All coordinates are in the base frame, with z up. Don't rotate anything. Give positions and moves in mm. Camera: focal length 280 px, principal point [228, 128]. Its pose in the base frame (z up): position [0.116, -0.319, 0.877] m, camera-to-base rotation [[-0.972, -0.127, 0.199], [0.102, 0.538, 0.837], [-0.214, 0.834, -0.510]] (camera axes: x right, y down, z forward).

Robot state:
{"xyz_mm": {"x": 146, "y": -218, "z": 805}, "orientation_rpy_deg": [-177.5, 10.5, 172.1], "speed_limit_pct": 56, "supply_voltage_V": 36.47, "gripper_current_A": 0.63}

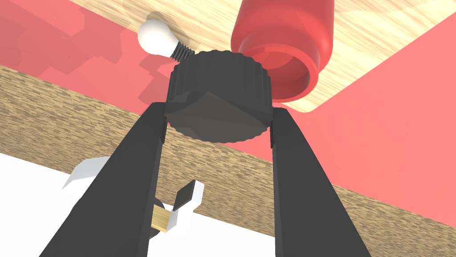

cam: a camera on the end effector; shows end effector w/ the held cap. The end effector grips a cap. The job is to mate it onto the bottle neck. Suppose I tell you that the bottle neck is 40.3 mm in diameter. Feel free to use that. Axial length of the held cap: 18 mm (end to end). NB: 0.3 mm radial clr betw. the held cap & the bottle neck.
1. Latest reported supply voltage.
36.47 V

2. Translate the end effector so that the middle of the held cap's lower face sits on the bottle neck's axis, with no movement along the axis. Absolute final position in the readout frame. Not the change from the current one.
{"x": 122, "y": -214, "z": 805}

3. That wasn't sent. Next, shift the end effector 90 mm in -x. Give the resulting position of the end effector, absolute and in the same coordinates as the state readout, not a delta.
{"x": 56, "y": -218, "z": 805}
